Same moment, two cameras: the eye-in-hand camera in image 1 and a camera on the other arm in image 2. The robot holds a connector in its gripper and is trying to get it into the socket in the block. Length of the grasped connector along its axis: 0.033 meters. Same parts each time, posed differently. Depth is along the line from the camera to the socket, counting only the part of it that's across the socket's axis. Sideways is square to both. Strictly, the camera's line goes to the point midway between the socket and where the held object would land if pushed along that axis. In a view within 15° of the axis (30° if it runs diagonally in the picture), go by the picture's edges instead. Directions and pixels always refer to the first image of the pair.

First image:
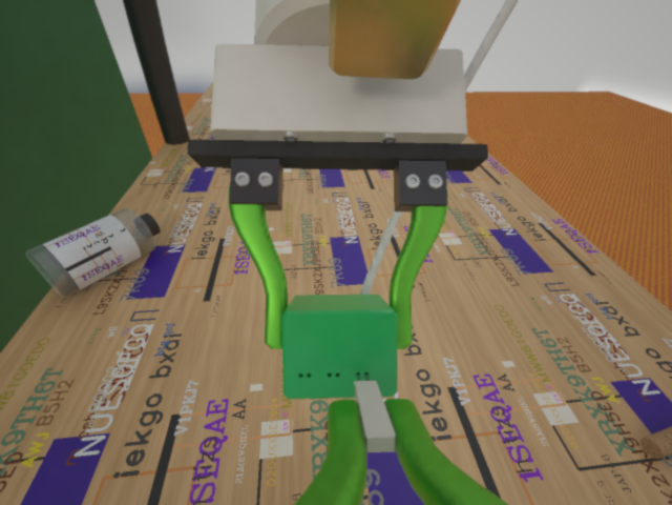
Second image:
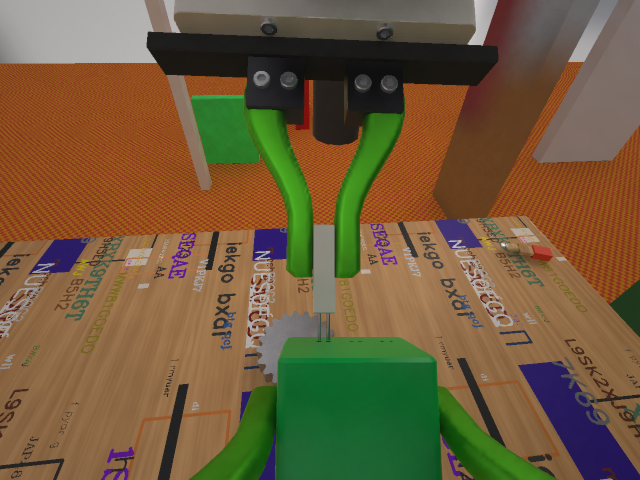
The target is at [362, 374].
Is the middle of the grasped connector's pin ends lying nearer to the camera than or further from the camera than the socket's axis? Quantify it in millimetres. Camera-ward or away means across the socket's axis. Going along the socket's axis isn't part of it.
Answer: 0 mm
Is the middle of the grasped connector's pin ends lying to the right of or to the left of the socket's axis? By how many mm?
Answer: 0 mm
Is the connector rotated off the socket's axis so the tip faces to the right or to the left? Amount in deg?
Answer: 0 degrees
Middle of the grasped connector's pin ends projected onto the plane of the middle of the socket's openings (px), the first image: [362, 374]

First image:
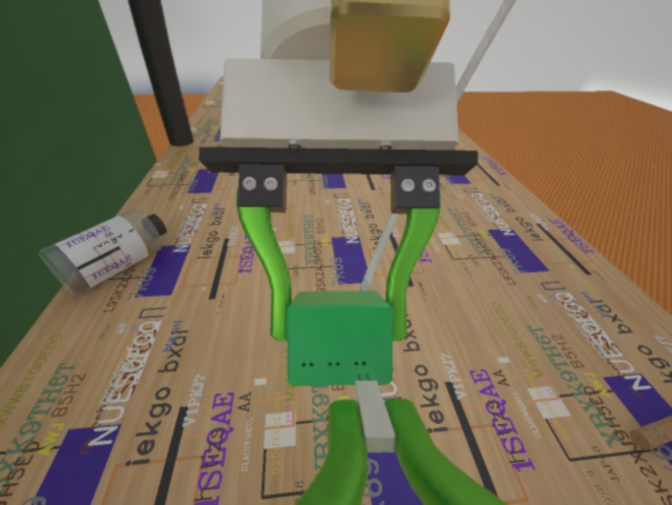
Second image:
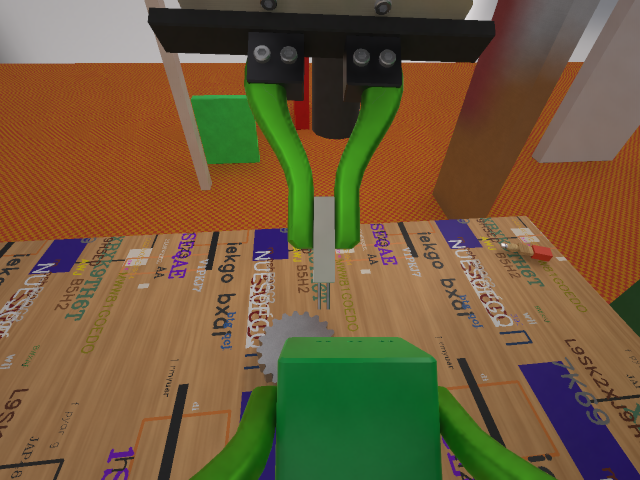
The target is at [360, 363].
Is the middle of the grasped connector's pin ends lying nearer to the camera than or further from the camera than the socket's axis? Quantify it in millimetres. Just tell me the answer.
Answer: 0 mm
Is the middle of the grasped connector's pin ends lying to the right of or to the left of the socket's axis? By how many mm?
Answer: 0 mm
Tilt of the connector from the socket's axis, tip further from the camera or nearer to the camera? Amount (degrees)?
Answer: 0 degrees
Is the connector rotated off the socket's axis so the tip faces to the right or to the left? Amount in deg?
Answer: 0 degrees
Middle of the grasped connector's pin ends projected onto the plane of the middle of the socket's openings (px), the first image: [360, 363]

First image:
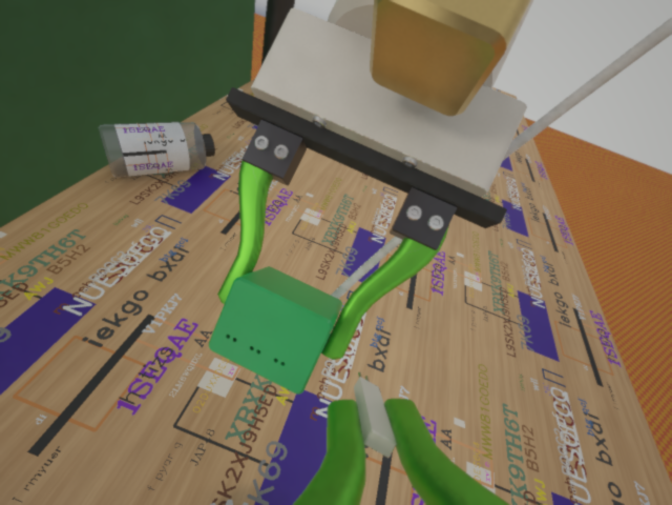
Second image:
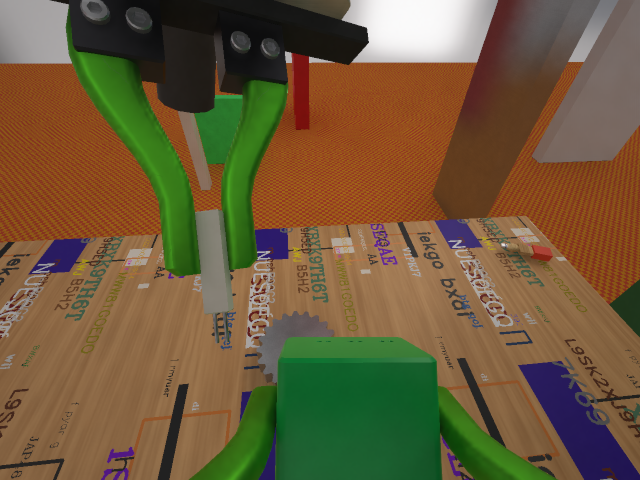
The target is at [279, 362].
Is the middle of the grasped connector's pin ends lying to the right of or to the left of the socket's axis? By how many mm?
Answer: 26 mm right
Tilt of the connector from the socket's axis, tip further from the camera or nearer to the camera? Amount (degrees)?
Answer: 5 degrees further
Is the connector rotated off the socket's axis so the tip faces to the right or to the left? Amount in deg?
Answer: 7 degrees left
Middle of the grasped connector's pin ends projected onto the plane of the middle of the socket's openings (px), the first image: [363, 372]

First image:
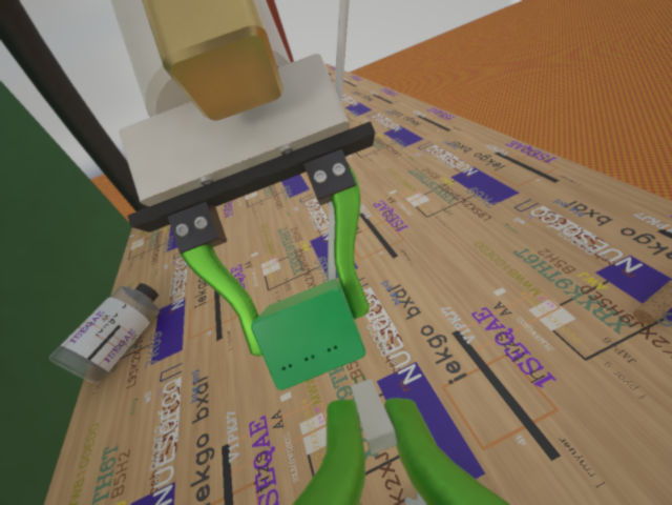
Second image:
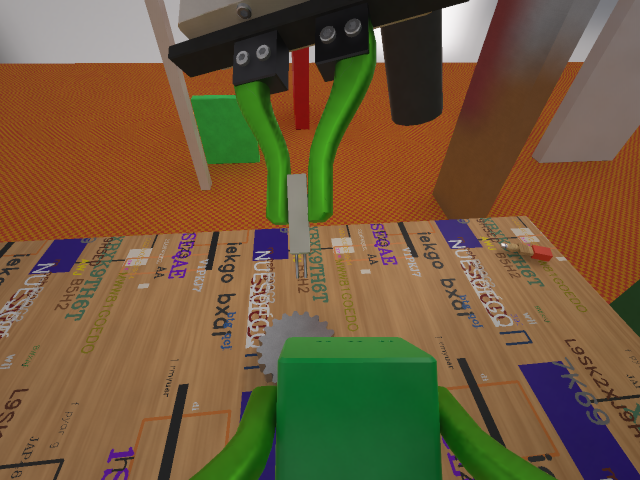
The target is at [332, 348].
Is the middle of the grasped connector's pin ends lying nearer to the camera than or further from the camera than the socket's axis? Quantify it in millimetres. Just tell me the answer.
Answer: 3 mm further
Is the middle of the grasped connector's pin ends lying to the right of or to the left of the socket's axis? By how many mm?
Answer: 8 mm right
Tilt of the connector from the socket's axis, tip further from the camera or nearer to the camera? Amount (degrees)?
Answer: 1 degree further
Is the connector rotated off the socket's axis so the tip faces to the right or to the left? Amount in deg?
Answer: 3 degrees left
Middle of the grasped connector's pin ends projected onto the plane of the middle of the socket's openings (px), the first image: [354, 355]

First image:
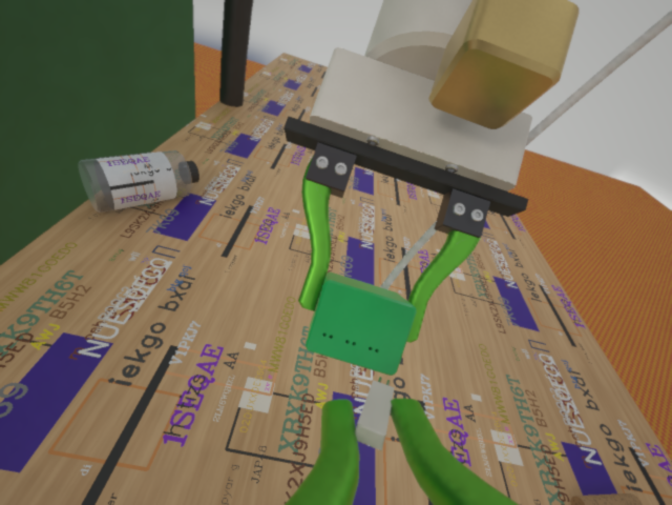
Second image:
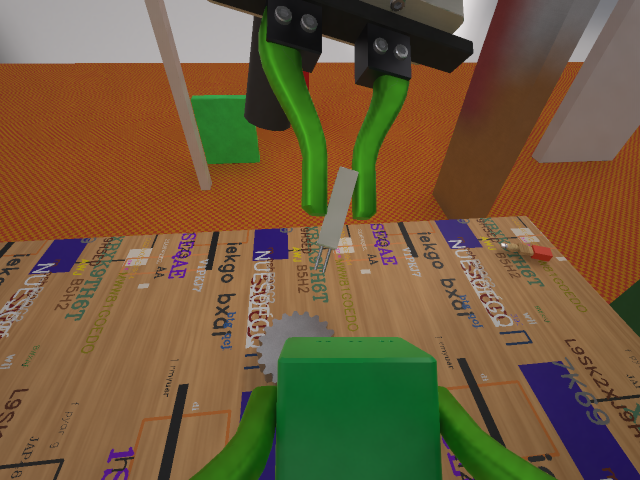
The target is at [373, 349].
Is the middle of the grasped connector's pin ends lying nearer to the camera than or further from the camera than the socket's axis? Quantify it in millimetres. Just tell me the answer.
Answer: 2 mm further
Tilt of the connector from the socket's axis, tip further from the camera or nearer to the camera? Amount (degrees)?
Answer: 10 degrees further
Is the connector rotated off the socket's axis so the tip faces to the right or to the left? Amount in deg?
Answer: 13 degrees right
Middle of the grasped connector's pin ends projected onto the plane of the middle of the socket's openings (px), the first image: [375, 356]

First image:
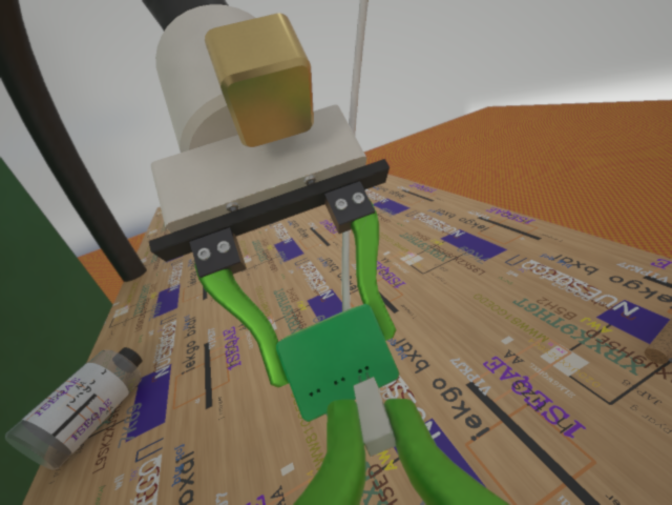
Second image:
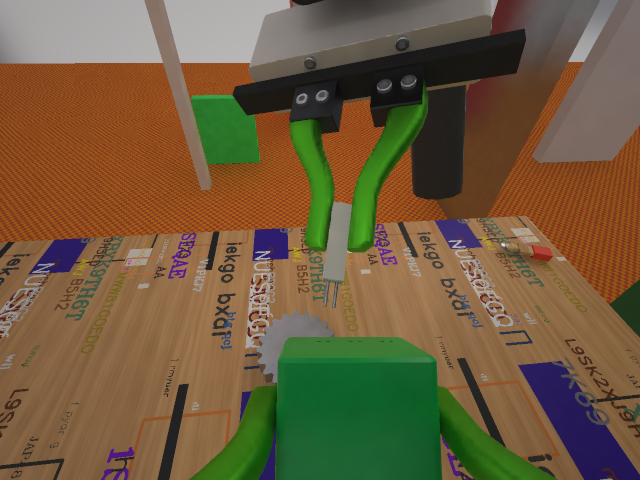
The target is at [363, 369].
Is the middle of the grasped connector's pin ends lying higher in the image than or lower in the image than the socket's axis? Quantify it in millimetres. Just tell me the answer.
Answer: 0 mm
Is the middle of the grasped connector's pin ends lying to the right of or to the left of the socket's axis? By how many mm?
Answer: 2 mm left
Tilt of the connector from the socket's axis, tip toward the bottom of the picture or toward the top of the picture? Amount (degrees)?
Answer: 14 degrees up
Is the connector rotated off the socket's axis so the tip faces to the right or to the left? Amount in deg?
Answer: 3 degrees right
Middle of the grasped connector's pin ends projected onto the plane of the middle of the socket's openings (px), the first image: [358, 370]
